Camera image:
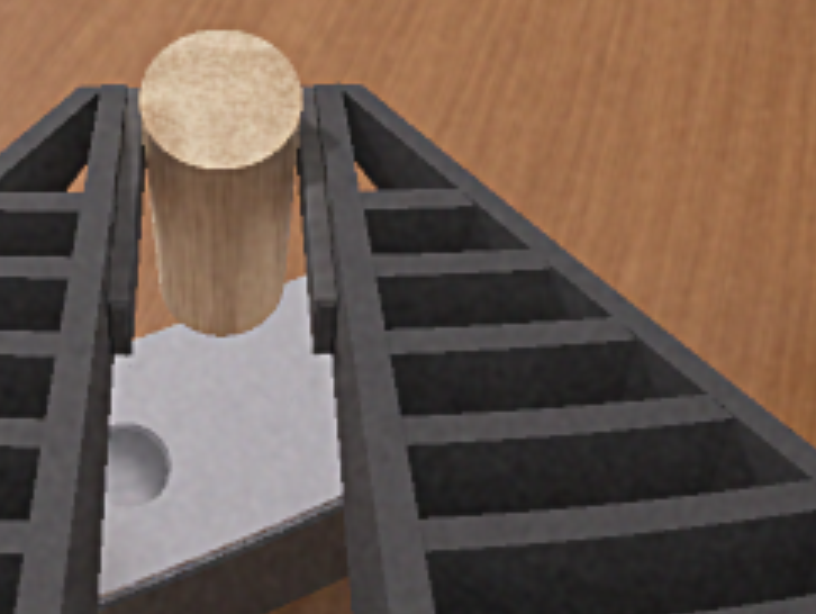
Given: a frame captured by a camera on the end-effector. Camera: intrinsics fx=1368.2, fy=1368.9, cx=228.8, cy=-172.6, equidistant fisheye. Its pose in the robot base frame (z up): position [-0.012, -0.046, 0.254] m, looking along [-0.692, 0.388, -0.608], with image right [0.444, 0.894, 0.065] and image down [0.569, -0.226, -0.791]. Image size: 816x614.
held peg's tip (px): [222, 278]
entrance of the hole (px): [127, 464]
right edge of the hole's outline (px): [171, 467]
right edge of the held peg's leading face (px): [284, 278]
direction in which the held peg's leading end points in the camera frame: [0.00, 0.66, 0.75]
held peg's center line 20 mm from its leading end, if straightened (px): [265, 197]
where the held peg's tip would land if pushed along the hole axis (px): [120, 465]
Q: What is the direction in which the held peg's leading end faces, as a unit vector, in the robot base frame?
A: [-0.14, 0.14, -0.98]
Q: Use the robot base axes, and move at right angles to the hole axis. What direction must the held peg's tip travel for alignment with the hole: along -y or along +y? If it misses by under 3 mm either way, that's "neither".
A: neither
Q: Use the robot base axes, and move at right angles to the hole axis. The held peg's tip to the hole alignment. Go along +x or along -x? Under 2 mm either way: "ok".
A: ok
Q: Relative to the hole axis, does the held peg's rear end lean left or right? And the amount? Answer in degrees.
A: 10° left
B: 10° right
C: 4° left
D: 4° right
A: A
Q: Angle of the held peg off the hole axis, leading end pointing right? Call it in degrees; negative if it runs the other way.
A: 10
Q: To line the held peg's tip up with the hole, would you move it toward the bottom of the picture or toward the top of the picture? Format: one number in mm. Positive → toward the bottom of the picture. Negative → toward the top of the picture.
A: -0.2
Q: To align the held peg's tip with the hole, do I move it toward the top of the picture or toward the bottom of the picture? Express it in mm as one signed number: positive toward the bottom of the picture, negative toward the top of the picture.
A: -0.2
